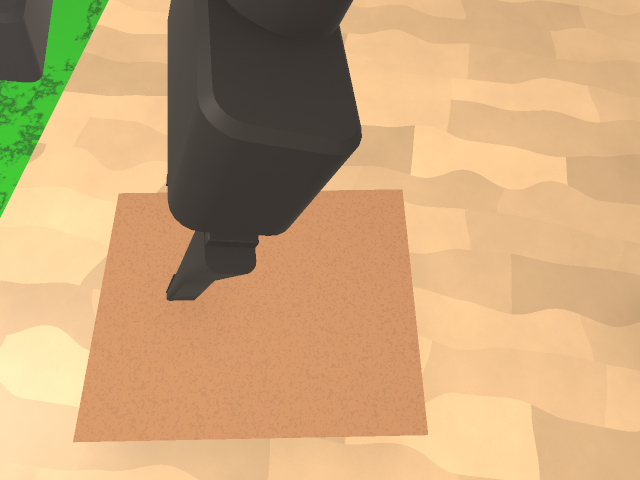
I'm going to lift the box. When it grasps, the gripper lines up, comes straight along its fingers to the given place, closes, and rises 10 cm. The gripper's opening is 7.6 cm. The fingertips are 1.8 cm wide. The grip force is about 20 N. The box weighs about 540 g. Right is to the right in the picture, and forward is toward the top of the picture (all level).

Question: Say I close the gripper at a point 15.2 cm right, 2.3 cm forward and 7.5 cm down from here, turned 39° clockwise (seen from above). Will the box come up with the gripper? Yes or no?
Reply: No
